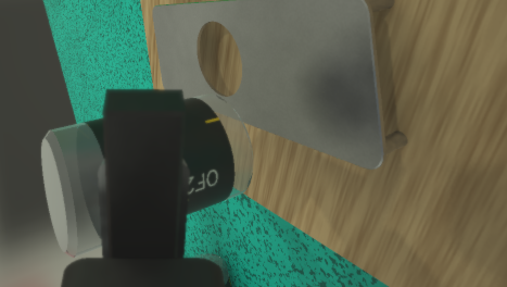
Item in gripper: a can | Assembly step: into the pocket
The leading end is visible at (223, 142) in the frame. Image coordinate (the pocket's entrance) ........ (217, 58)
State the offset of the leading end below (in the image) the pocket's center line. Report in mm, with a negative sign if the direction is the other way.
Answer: 32.8

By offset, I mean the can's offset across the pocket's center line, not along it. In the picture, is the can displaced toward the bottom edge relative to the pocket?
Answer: Yes

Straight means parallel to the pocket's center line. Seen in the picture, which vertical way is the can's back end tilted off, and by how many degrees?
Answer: Up, 3°

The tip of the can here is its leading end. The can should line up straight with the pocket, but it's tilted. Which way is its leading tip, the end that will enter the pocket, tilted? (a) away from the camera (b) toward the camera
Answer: a

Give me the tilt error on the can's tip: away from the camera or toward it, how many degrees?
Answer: Away from the camera, 2°

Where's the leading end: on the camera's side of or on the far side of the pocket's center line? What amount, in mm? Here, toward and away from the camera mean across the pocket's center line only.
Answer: 32.3 mm to the camera's side
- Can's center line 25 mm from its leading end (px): (162, 160)
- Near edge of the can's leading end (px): (250, 139)
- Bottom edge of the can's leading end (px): (236, 187)
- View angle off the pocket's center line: 57°
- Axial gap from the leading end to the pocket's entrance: 29.4 mm
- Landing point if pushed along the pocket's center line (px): (285, 120)
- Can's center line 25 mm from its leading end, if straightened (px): (162, 163)
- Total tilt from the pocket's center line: 3°
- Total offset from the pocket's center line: 46.1 mm
